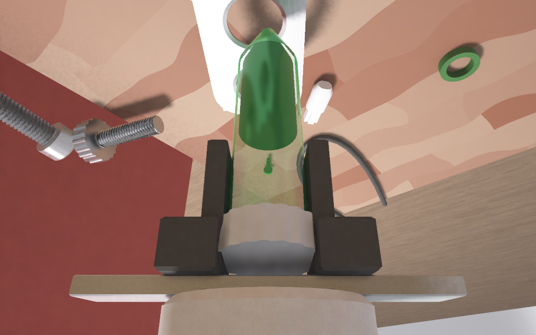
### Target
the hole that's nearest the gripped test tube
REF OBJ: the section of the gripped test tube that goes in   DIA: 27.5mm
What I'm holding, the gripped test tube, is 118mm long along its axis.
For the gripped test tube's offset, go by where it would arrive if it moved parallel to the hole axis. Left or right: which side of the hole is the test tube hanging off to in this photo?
right
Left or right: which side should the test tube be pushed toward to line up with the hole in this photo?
left
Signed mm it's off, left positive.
-7 mm
